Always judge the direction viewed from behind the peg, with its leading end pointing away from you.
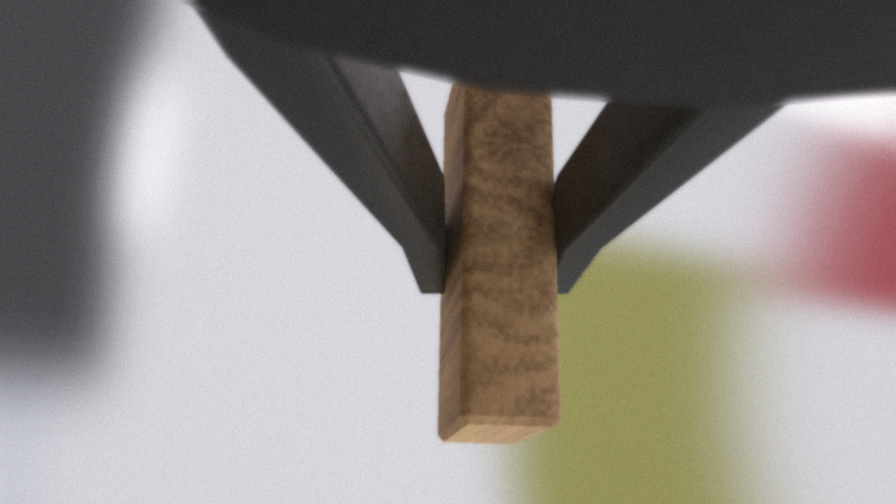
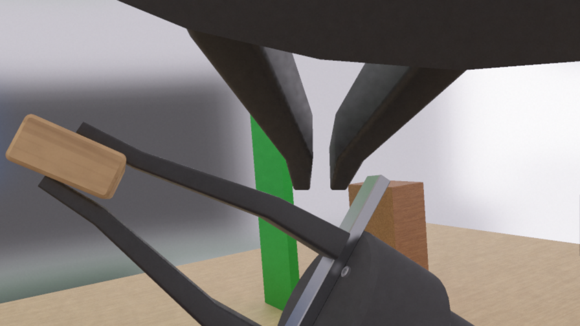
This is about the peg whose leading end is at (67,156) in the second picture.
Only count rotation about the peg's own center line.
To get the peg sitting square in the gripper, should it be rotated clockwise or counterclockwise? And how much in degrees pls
counterclockwise, 8°
